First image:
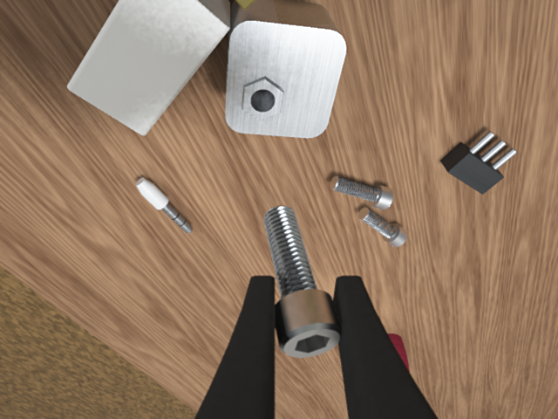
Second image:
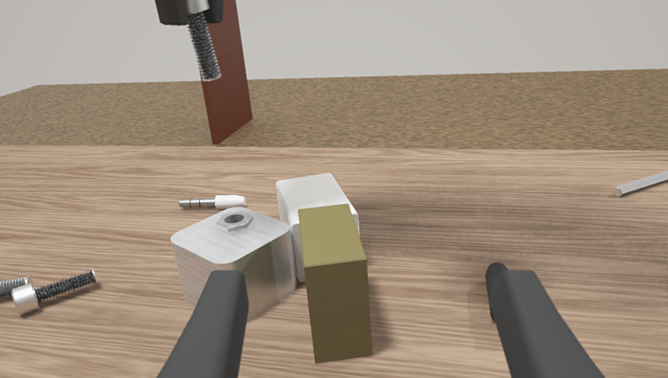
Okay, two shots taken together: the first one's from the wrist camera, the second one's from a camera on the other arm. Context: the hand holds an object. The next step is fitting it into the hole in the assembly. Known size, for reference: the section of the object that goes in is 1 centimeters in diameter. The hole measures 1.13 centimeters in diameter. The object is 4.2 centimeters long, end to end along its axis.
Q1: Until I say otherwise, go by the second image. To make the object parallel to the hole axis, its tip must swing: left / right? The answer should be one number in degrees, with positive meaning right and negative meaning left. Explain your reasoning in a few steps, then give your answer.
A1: Tip at (212, 78)
30 mm back along its center line: (194, 16)
If it were straight, that would be at (201, 14)
The difference has a component of 6.9 px left
At about 2.17 px/mm, that's 6.9 / 2.17 = 3.2 mm
Its back end leans asin(3.2 / 30) = 6° that way, so its tip points right
So: -6

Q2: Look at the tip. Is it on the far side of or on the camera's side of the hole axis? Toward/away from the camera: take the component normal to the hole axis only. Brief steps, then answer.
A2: The second image: tip at (212, 78), hole at (234, 218)
The first image: tip at (279, 216), hole at (262, 100)
Let g be the gap along the axis, d the offset away from the second image's camera, and s the offset to the right in the second image
s ≈ 0.9 mm
In the second image it looks 70.4 mm out along the axis: 0.9 g + 0.43 d = 70.4
In the first image it looks 0.6 mm across the axis (right is positive): -0.74 d - 0.67 s = 0.6
Solving: g = 79.0 mm, d = -1.6 mm
So: camera's side

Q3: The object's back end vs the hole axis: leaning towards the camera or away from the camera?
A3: towards
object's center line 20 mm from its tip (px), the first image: (292, 268)
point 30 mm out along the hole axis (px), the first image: (267, 136)
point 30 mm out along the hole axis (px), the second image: (225, 168)
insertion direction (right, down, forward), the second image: [0.08, 0.91, 0.40]
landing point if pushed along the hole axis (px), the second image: (236, 219)
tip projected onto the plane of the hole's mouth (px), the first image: (263, 97)
